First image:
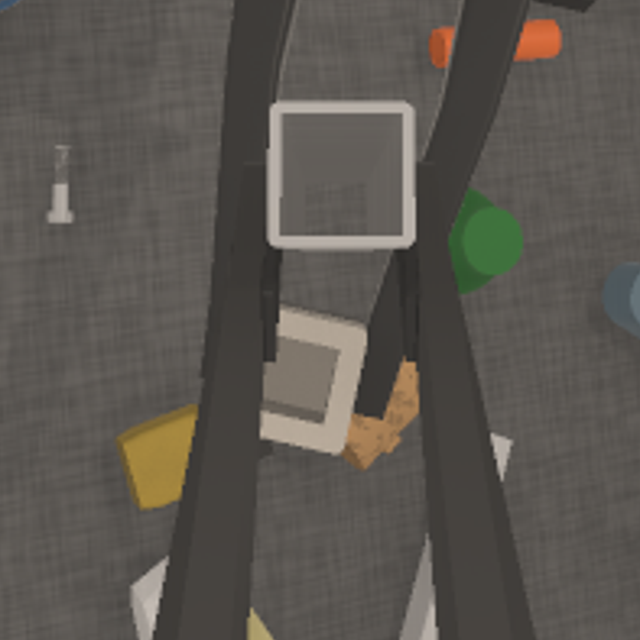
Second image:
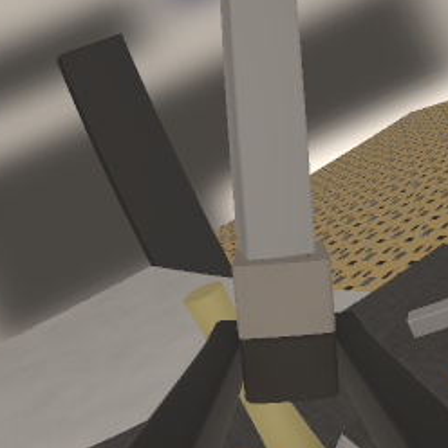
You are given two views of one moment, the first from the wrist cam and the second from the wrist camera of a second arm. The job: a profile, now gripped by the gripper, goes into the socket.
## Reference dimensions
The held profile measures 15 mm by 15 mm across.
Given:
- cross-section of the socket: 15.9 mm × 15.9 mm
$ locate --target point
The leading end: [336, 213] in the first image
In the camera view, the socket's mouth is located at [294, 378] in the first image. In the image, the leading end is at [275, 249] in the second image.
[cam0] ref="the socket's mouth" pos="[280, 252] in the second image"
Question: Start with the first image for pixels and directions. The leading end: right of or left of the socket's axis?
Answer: Right

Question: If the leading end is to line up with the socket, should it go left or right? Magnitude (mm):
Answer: Left, 8.8 mm
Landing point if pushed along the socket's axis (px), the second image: [278, 286]
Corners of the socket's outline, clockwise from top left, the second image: [253, 248], [306, 245], [310, 256], [251, 261]

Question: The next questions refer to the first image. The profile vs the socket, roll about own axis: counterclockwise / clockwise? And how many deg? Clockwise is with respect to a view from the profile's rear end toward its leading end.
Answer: Counterclockwise, 13°

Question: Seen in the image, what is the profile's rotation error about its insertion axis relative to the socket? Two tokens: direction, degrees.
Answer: anticlockwise 13
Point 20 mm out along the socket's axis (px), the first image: [291, 389]

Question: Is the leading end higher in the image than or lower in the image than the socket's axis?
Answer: Higher

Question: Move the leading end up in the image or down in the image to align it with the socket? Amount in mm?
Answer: Down, 34.3 mm
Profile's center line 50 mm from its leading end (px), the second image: [258, 28]

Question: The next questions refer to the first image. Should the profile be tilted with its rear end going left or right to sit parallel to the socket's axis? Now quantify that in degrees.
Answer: 0°
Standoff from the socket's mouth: 8.7 mm
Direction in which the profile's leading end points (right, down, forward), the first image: [0.00, 0.14, 0.99]
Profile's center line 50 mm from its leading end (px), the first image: [337, 204]
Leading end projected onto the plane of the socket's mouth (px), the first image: [336, 214]
